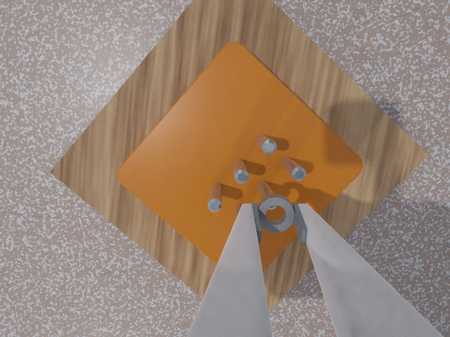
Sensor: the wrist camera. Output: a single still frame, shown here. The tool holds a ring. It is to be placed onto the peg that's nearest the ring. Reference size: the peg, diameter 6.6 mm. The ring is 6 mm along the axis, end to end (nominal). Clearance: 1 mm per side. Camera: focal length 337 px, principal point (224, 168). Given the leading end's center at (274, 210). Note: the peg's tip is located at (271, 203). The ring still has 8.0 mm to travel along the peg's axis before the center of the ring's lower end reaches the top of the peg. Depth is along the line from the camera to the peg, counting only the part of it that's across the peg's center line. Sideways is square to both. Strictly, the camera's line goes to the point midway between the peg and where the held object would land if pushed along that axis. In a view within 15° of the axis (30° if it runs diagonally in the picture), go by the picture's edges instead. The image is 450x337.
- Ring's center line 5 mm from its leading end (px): (275, 214)
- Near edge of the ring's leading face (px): (267, 195)
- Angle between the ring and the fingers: 15.3 deg
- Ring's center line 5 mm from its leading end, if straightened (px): (276, 214)
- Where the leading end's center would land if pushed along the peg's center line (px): (272, 205)
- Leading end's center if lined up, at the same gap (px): (273, 208)
